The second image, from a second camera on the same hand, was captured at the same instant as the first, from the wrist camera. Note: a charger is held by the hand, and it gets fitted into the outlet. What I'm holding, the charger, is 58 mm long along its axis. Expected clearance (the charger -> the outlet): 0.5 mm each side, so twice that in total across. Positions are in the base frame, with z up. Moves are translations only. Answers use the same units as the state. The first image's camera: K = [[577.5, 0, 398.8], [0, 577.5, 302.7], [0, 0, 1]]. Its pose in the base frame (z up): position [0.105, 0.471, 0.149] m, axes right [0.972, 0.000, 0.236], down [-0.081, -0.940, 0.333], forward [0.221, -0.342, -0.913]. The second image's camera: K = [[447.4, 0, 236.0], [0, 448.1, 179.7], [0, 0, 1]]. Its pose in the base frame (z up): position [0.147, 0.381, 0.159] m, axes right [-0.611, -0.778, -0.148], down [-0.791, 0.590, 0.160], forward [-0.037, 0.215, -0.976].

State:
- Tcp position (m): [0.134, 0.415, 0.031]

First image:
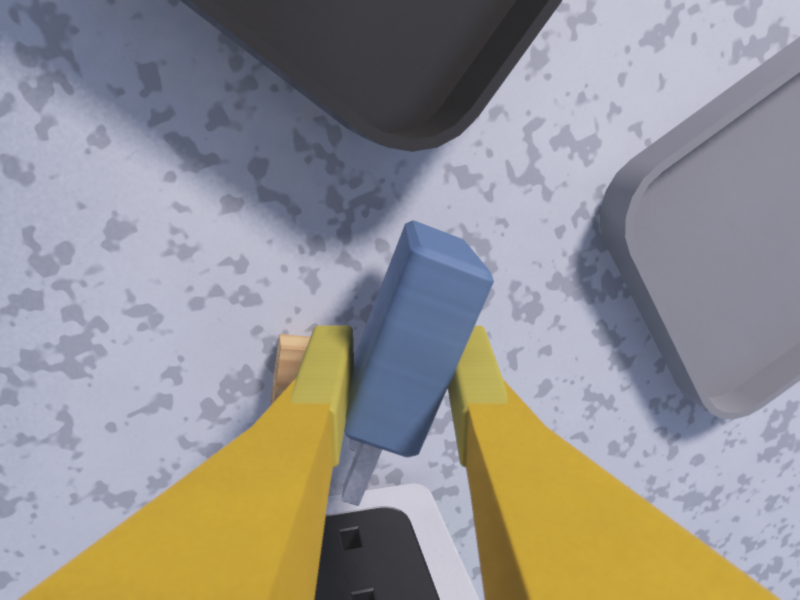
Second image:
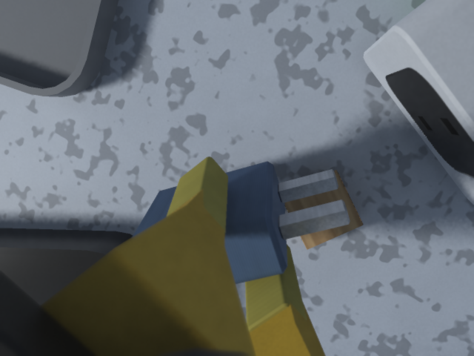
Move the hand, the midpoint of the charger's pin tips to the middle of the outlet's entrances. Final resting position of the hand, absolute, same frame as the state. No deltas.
[0.134, 0.385, 0.031]
